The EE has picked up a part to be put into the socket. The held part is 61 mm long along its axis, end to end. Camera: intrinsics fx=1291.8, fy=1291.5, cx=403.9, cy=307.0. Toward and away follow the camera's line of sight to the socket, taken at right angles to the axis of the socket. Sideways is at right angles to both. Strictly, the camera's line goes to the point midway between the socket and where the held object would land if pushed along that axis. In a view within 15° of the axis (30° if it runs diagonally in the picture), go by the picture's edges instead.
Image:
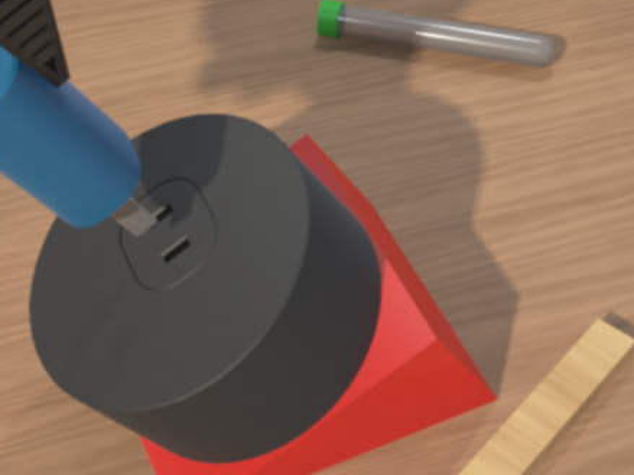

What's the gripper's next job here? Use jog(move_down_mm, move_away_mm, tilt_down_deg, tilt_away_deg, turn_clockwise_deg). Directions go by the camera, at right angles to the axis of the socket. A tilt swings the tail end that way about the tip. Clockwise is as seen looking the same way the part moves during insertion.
jog(-0.1, 0.0, 0, 0, 0)

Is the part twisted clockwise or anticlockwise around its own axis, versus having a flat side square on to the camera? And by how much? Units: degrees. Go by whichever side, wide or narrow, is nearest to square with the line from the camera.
18° clockwise
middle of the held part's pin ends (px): (139, 210)
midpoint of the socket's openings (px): (167, 233)
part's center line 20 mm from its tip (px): (88, 170)
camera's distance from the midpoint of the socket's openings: 33.0 cm
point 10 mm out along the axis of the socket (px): (144, 214)
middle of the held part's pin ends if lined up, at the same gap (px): (139, 210)
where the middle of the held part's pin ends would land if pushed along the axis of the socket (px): (166, 233)
